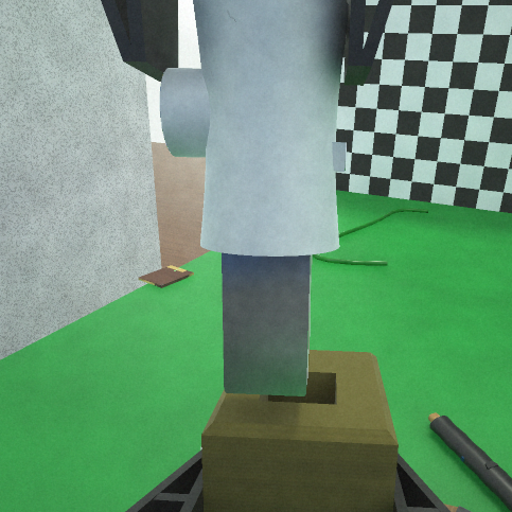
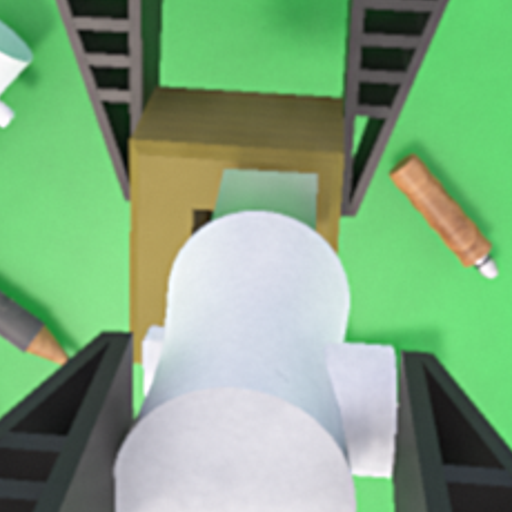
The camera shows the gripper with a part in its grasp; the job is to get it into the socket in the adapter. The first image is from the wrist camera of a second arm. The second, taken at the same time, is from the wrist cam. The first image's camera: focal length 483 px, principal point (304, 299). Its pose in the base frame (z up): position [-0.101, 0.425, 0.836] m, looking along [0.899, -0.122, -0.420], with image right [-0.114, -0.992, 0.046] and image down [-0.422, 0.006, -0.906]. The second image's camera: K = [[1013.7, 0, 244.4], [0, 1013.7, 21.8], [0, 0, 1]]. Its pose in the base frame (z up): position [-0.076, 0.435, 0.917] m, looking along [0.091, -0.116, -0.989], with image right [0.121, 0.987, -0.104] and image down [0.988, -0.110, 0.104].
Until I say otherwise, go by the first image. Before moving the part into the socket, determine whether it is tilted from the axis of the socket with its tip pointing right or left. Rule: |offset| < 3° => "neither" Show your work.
Tip at (269, 378)
30 mm back along its center line: (271, 171)
If it were straight, that would be at (271, 171)
The difference has a component of 0.0 px left
At about 7.47 px/mm, that's 0.0 / 7.47 = 0.0 mm
Its rear end leans asin(0.0 / 30) = 0° that way
Answer: neither
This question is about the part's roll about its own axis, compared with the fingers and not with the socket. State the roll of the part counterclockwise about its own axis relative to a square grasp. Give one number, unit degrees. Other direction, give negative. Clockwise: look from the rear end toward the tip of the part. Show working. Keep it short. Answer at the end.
Across its tip, its midline runs from (233, 377) to (305, 380)
Square in the fingers, that would run from (233, 377) to (305, 380)
So it's rolled about 0°
Answer: 0
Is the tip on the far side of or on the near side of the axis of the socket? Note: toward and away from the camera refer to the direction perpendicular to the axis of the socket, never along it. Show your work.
The first image: tip at (269, 378), socket at (299, 385)
The second image: tip at (269, 211), socket at (238, 254)
Let g be the gap along the axis, d the offset away from the first image's camera, and s the offset to the right in the first image
s ≈ -4.8 mm
In the first image it looks 0.9 mm out along the axis: 0.91 g + 0.42 d + 0.01 s = 0.9
In the second image it looks -5.8 mm out along the axis: 0.49 g + 0.85 d + 0.18 s = -5.8
Solving: g = 5.1 mm, d = -8.7 mm
Answer: near side
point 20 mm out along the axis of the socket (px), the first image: (302, 270)
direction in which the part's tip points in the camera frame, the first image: [-0.03, 0.97, 0.25]
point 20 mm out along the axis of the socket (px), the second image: (222, 341)
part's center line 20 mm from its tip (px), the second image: (258, 297)
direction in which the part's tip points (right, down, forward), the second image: [0.08, -0.28, 0.96]
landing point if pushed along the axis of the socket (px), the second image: (271, 193)
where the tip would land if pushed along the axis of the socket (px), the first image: (269, 410)
